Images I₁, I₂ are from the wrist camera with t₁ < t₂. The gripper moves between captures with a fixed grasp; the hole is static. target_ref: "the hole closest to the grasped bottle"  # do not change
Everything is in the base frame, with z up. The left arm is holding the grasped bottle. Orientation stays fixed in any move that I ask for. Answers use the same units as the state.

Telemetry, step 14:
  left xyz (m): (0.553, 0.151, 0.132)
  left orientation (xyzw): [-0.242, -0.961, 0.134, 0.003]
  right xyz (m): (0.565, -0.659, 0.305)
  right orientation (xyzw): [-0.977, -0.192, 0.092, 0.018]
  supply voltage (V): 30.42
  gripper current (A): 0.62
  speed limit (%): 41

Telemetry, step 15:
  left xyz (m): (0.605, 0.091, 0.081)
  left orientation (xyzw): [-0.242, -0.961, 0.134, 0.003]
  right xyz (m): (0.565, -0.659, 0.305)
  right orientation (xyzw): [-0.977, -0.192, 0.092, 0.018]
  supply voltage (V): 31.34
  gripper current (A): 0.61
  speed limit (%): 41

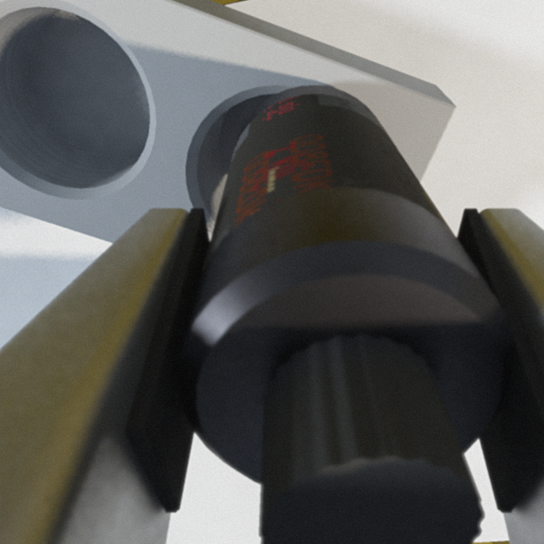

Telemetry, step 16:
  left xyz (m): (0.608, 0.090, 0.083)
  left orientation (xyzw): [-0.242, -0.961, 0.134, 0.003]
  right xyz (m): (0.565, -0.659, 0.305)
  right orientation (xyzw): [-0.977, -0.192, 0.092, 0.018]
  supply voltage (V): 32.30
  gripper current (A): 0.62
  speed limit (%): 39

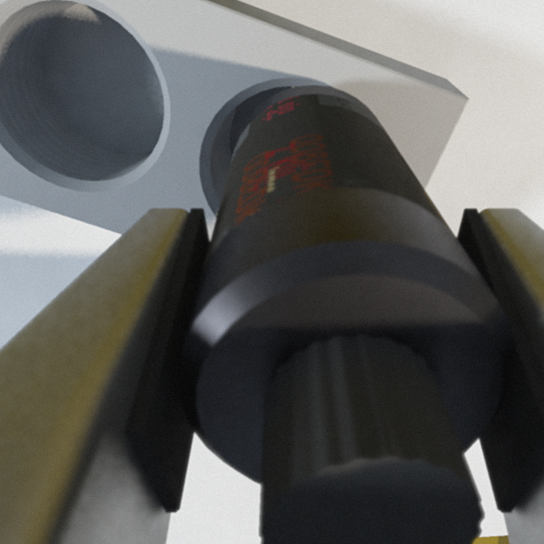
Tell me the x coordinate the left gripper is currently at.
0.608
